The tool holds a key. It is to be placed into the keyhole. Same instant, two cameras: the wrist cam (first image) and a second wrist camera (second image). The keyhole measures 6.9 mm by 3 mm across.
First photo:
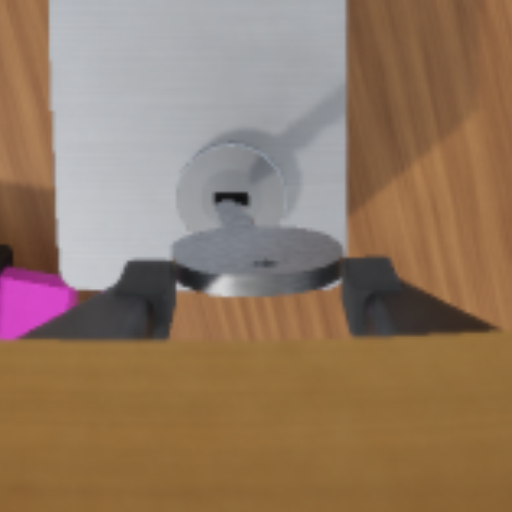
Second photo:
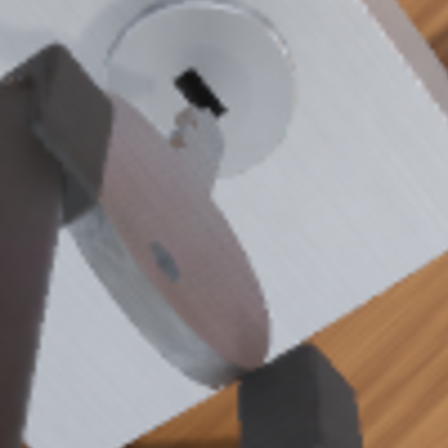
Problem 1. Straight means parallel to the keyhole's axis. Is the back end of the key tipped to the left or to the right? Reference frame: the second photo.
left
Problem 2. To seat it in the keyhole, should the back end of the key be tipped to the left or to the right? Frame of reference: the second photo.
right
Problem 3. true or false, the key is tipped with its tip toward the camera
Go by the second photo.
false
